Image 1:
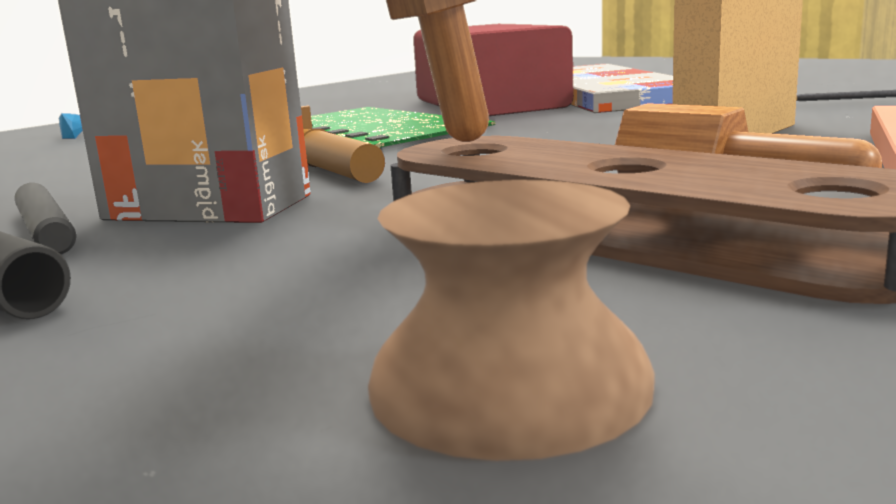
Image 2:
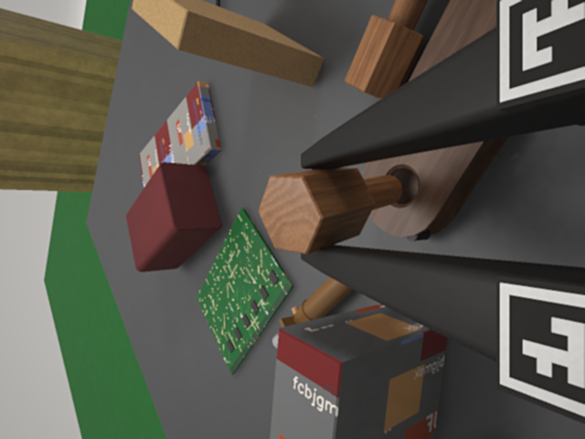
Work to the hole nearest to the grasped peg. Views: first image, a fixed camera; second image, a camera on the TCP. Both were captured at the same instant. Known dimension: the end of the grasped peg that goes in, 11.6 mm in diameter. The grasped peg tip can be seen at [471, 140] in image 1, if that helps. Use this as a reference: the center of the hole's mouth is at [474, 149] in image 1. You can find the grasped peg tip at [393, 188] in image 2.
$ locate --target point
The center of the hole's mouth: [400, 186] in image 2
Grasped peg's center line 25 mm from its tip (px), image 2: [358, 197]
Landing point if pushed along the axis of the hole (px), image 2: [397, 188]
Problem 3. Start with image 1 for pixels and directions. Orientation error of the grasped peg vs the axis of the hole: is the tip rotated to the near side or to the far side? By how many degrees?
5 deg to the far side
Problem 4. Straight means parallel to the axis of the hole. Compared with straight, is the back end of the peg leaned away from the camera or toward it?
Toward the camera
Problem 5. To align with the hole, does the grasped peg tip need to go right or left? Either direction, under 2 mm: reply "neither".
neither
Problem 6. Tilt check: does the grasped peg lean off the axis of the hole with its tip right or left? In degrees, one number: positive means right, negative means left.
10
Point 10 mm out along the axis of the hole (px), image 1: [472, 110]
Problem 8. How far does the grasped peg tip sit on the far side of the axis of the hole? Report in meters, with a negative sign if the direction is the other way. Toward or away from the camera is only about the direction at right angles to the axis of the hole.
0.0015
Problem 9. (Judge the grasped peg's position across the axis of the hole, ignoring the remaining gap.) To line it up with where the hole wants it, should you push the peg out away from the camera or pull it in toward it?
Pull in
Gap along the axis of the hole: 0.0021 m
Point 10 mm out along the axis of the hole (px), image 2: [384, 185]
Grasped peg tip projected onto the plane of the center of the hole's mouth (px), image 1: [471, 148]
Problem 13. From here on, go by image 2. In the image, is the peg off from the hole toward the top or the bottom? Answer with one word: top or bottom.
bottom
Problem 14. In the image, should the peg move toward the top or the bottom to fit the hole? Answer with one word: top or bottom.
top
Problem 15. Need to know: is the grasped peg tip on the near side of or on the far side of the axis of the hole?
Far side
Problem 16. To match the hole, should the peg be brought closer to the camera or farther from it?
Closer
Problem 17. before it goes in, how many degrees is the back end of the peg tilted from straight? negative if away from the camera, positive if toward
+7°
